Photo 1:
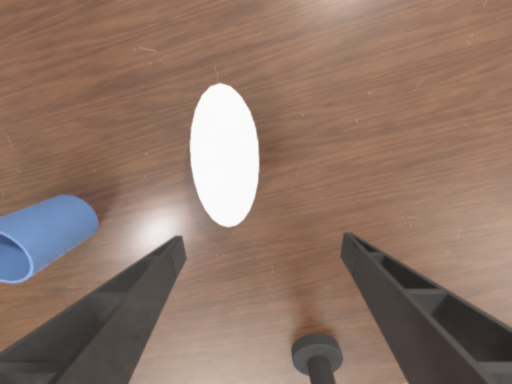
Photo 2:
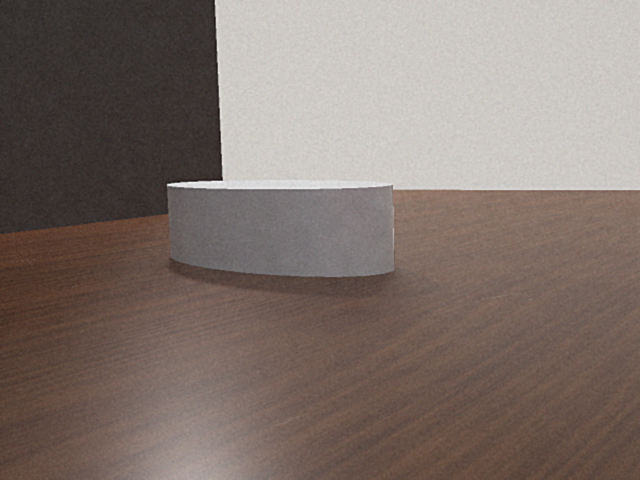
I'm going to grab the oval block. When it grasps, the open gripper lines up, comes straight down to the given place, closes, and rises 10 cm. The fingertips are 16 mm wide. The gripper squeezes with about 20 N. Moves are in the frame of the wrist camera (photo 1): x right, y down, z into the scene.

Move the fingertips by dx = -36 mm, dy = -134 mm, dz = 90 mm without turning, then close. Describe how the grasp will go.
It slips out of the fingers as they lift.
